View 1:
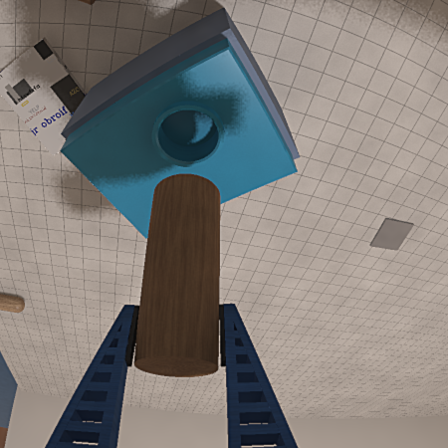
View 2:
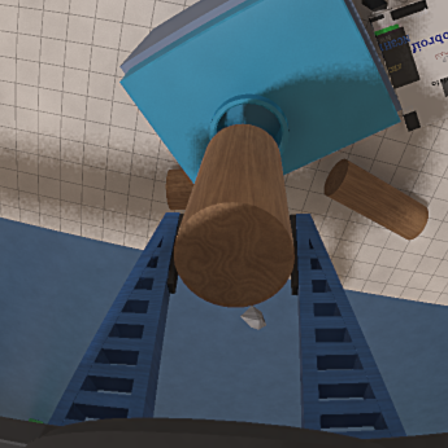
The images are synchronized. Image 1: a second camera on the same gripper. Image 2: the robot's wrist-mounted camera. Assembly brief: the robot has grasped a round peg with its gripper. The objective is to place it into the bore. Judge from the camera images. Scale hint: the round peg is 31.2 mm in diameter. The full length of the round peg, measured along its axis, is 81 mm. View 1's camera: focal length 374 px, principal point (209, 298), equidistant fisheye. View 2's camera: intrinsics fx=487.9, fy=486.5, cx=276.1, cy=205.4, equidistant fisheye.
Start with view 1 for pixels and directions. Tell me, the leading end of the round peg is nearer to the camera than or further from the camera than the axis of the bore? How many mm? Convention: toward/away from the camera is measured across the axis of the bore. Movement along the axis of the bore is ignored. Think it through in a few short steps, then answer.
View 1: tip at (186, 196), bore at (188, 137)
View 2: tip at (242, 160), bore at (248, 135)
Let g be the gap along the axis, d the offset away from view 1's camera, and s the offset to the right in view 1
s ≈ 1.6 mm
In view 1 it looks 27.7 mm out along the axis: 0.48 g + 0.88 d - 0.01 s = 27.7
In view 2 it looks 10.8 mm out along the axis: 0.45 g - 0.89 d - 0.01 s = 10.8
Solving: g = 41.5 mm, d = 8.8 mm
So: further, 8.8 mm
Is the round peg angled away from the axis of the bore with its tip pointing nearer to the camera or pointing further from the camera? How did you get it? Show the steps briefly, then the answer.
If it were straight, the round peg would be seen about 38° from end-on
It's seen about 49° from end-on
Its tail end leans 49 - 38 = 11° further from the camera, so its tip points nearer to the camera
So: nearer
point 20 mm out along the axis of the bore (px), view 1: (186, 156)
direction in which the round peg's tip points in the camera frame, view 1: [0.02, -0.91, 0.42]
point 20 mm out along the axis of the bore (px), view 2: (247, 154)
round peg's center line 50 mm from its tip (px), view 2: (238, 210)
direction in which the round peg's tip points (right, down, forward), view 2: [-0.04, -0.39, 0.92]
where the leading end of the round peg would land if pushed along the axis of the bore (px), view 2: (247, 118)
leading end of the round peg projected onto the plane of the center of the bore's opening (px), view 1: (189, 151)
